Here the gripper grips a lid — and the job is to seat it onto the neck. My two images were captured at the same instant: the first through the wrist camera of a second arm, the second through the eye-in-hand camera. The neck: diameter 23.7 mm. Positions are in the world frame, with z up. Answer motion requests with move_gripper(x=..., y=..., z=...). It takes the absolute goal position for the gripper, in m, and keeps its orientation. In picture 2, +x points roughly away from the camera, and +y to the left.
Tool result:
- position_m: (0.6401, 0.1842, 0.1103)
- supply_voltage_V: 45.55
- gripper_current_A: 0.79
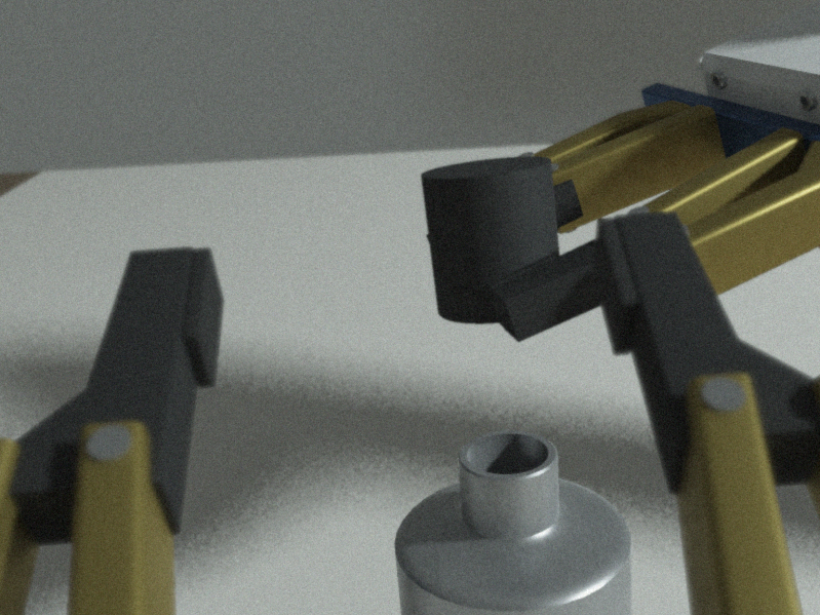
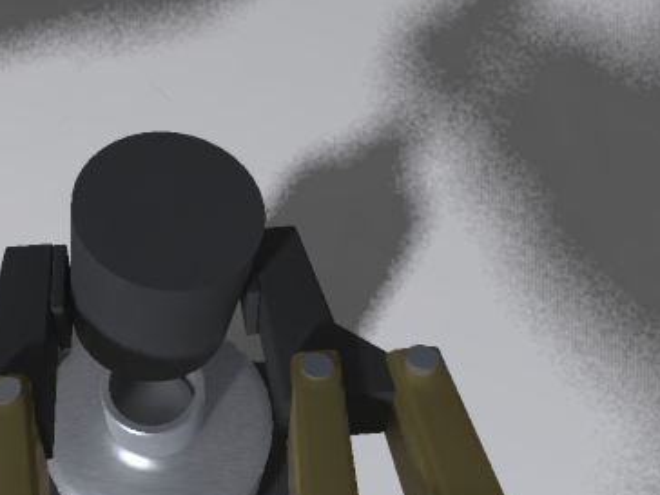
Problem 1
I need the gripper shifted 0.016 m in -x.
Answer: move_gripper(x=0.6241, y=0.1842, z=0.1103)
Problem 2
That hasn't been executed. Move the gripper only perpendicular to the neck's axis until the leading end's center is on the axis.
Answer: move_gripper(x=0.6405, y=0.1854, z=0.1103)
